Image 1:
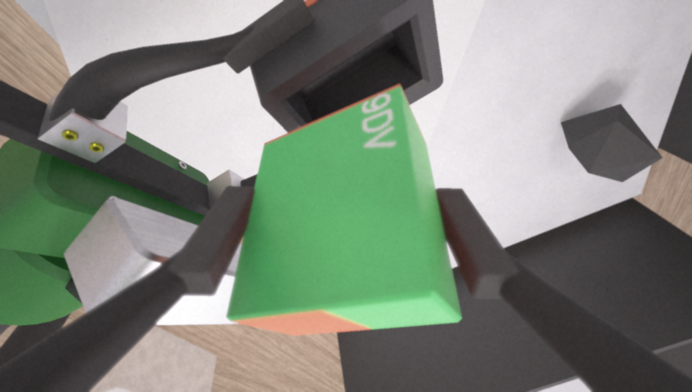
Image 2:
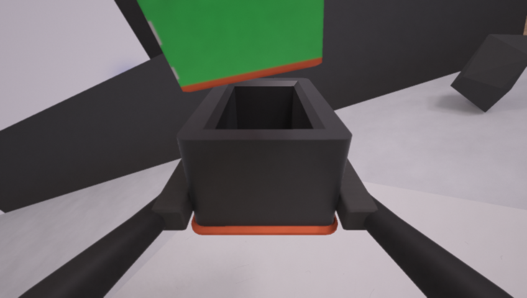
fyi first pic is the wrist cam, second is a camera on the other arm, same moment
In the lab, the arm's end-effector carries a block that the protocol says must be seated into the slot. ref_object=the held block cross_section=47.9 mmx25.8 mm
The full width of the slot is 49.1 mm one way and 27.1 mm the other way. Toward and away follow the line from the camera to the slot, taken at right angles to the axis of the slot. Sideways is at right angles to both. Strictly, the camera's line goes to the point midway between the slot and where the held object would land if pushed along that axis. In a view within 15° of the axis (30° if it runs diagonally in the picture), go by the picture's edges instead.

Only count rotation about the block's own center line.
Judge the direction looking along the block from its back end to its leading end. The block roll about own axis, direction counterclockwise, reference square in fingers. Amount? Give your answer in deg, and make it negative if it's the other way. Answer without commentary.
29

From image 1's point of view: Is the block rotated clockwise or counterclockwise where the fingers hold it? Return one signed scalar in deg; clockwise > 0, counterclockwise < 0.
-29

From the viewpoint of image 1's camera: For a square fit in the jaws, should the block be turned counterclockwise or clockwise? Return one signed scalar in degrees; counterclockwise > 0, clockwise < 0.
-29

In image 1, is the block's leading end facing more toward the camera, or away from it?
away

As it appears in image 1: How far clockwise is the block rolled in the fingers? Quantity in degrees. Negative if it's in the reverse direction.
-29
